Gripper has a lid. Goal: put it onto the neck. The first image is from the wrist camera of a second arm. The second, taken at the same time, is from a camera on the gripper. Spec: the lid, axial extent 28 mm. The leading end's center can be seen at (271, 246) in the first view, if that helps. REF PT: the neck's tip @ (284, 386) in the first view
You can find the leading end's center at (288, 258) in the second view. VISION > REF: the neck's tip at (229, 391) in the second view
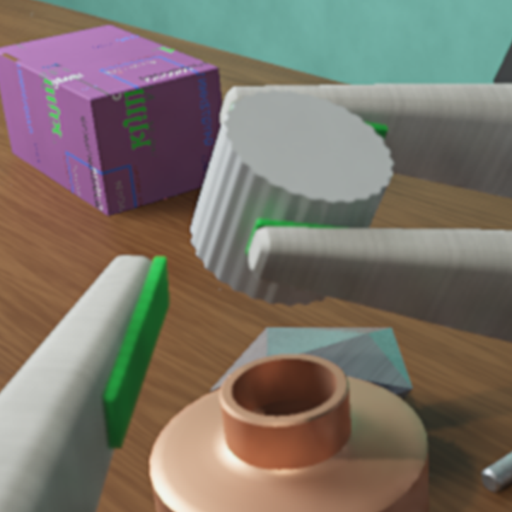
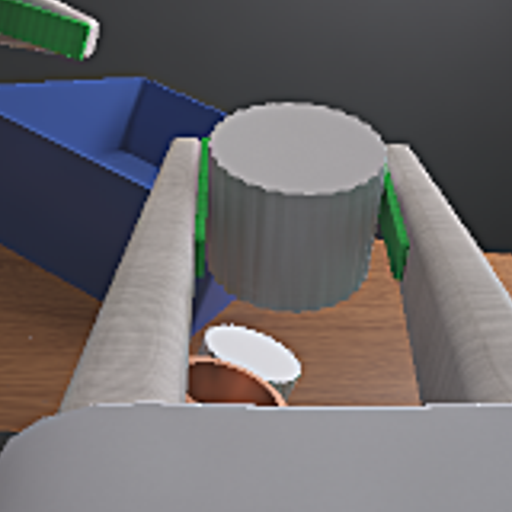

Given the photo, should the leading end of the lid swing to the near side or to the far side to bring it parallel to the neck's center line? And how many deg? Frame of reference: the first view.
17° to the near side
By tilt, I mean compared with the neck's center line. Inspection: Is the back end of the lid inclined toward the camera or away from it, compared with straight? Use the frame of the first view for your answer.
The back end is inclined 17° toward the camera.
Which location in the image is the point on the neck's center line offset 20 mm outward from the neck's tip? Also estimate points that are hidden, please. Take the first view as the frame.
(277, 308)
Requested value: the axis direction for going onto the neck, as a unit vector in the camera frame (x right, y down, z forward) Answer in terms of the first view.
[0.04, 0.89, 0.45]
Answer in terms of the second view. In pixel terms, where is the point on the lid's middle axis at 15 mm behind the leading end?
(293, 200)
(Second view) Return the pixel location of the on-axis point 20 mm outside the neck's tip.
(262, 318)
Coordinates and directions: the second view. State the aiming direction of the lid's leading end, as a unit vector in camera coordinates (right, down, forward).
[-0.02, 0.86, 0.50]
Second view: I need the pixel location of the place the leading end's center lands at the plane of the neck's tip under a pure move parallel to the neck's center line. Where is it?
(229, 391)
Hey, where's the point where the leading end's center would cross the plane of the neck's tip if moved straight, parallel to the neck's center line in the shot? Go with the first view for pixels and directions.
(284, 386)
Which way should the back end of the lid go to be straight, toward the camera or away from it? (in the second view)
Away from the camera, by 22°.
